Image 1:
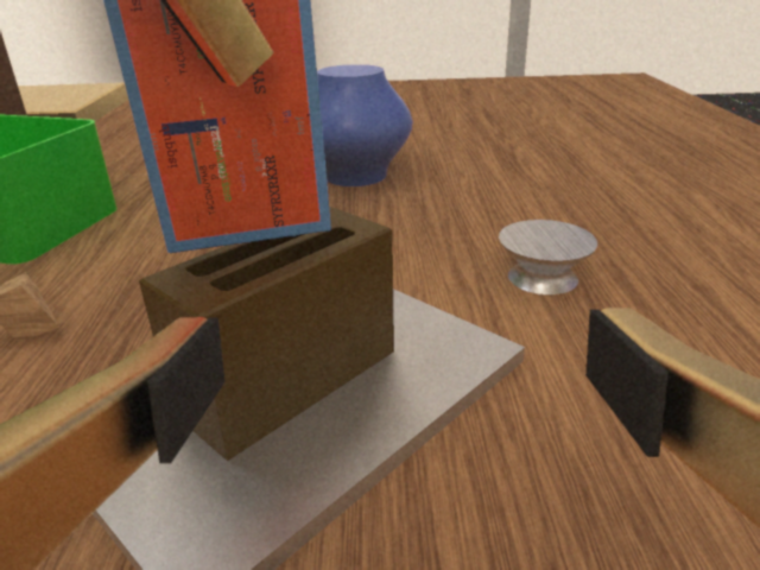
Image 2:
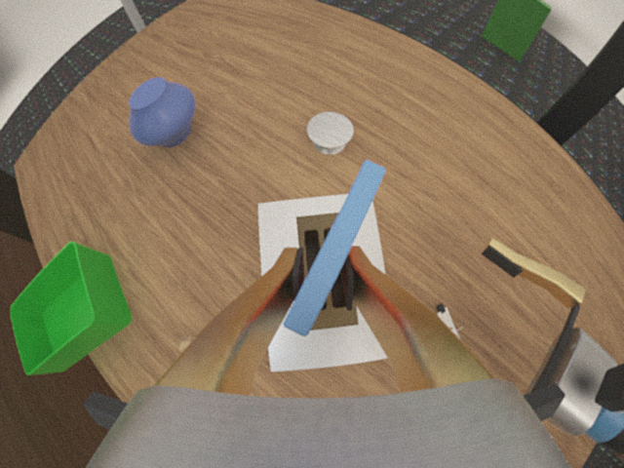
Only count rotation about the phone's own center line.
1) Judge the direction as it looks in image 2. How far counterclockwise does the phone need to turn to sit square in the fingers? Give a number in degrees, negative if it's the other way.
27.4
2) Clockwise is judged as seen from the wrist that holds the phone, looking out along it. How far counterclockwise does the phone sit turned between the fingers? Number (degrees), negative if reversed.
-27.4
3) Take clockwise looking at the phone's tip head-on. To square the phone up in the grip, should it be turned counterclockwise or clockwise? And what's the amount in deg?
27.4 degrees clockwise
